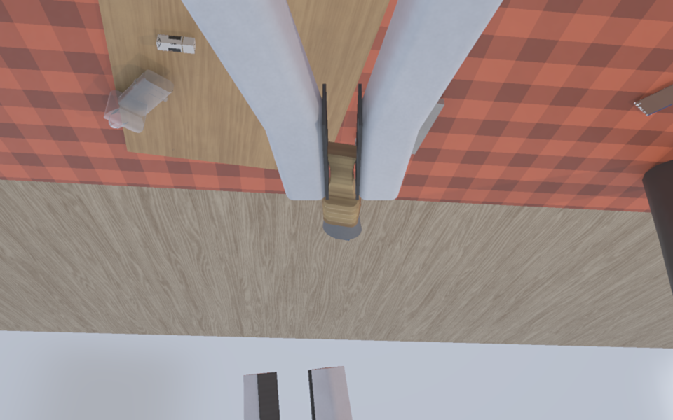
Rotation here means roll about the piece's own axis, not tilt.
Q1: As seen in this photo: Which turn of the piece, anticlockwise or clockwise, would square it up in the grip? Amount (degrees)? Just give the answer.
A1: Anticlockwise, 10°
